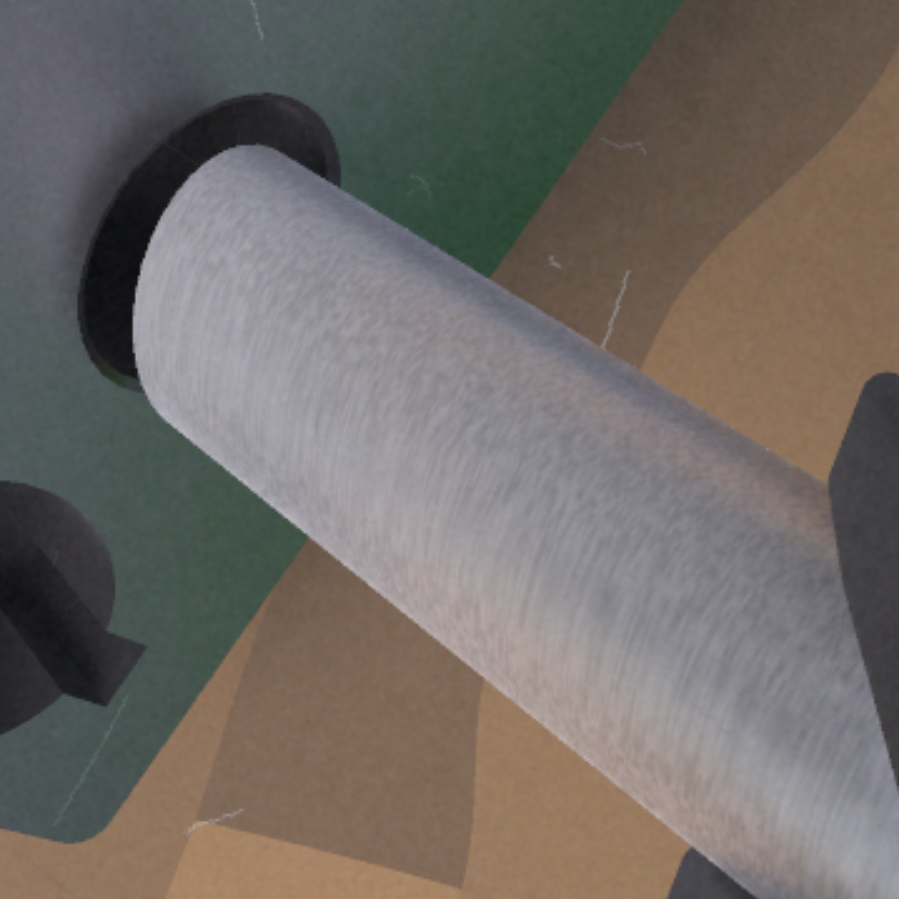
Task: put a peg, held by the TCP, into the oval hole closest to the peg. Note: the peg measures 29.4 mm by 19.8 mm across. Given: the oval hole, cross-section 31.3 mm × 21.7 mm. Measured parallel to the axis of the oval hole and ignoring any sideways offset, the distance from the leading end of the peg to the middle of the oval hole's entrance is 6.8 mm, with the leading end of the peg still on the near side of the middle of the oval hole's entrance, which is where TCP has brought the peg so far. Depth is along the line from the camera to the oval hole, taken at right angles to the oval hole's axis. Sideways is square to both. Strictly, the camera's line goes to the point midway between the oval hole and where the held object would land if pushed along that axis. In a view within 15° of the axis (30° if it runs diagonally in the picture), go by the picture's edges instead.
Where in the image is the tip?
(229, 294)

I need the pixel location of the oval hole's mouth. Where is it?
(213, 247)

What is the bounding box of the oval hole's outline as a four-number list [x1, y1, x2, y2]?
[88, 103, 332, 383]

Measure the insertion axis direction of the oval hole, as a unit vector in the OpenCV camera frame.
[-0.61, -0.52, 0.59]

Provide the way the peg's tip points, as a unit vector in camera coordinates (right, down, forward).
[-0.68, -0.48, 0.56]

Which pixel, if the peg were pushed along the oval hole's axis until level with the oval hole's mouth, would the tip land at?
(198, 265)

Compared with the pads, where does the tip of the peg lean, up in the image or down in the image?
down

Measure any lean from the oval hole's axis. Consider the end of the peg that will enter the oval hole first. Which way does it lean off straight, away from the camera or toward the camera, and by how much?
Toward the camera, 2°

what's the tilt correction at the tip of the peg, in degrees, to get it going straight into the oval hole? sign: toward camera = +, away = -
-2°

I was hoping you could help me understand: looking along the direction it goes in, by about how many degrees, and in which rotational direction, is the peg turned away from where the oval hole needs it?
25° counterclockwise

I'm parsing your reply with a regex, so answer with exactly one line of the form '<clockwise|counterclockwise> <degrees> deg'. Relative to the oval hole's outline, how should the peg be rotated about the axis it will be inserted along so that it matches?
clockwise 25 deg

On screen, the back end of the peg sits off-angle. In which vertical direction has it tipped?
Up

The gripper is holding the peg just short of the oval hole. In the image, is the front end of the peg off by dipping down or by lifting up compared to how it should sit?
down

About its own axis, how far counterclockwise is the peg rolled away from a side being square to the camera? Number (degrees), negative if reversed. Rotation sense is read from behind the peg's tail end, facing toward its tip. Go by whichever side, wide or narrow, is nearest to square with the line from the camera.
29

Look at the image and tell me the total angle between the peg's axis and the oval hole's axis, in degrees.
5°
